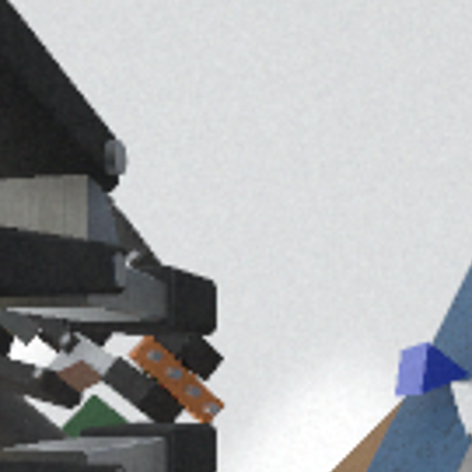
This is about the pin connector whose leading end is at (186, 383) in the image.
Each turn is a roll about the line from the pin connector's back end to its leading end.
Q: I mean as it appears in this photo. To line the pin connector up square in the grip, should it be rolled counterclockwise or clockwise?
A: counterclockwise
